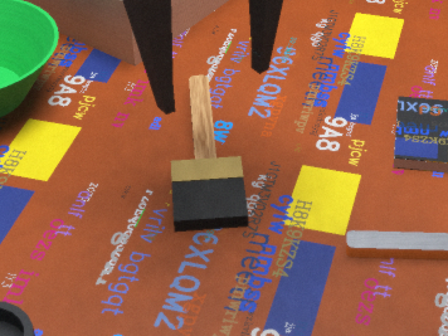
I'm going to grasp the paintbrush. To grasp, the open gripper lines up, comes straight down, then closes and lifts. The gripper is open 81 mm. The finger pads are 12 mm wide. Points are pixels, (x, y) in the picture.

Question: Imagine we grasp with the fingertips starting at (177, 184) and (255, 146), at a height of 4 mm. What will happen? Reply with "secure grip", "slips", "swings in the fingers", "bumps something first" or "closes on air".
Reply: bumps something first
